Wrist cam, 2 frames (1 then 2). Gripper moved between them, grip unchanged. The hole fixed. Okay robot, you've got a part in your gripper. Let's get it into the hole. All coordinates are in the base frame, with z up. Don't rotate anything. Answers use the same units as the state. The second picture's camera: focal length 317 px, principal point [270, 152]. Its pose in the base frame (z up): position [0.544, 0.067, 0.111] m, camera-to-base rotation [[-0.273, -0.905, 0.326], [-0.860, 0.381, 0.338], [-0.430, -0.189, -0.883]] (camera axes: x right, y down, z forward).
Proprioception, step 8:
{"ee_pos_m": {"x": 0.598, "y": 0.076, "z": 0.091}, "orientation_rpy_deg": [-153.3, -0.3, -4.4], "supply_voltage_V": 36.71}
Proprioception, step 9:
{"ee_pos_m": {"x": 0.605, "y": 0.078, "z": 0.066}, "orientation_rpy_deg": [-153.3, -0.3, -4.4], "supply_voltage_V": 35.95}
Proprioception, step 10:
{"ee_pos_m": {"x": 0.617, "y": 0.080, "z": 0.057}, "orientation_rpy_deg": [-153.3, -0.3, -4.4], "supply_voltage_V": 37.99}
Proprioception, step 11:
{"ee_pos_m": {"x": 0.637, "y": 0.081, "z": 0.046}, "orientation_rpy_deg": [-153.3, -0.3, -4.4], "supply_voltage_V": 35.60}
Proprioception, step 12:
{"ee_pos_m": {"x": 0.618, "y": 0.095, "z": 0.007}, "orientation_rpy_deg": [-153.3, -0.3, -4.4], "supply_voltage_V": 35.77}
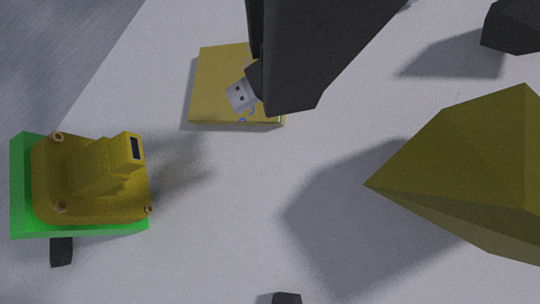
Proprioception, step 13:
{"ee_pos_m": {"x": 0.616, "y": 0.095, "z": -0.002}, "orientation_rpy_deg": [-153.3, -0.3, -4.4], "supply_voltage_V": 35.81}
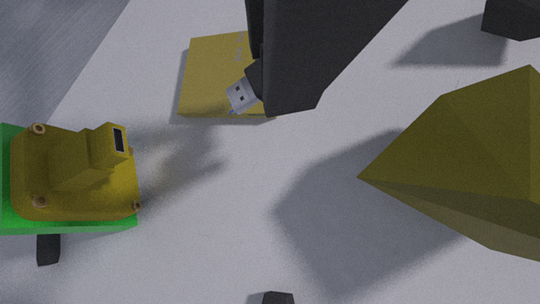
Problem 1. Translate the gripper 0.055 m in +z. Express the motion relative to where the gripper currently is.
{"x": 0.000, "y": 0.000, "z": 0.055}

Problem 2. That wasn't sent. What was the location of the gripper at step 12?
{"x": 0.618, "y": 0.095, "z": 0.007}
